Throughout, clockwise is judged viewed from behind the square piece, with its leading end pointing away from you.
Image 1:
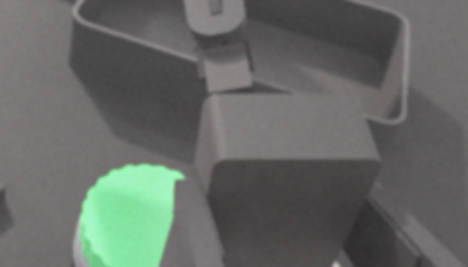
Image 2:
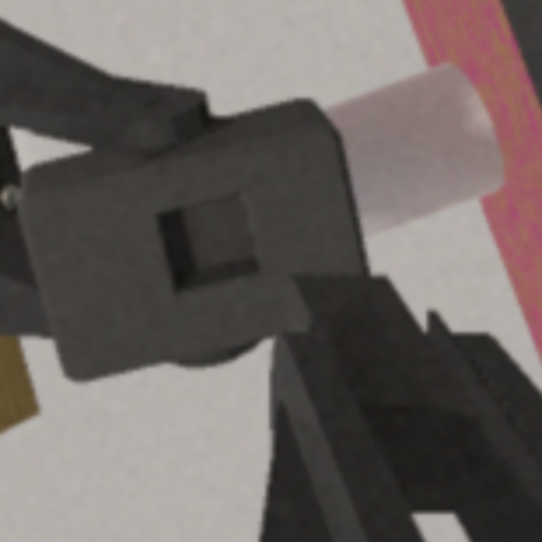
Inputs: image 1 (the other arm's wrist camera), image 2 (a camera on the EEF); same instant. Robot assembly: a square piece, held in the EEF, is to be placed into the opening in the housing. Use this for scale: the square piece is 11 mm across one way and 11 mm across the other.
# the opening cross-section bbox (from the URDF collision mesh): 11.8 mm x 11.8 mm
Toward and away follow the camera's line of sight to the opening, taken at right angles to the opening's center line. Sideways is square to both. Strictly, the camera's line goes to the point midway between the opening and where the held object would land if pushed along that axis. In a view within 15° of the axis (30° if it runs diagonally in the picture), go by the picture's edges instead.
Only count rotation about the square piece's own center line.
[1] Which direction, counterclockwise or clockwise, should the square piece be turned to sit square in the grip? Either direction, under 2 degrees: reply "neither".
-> neither
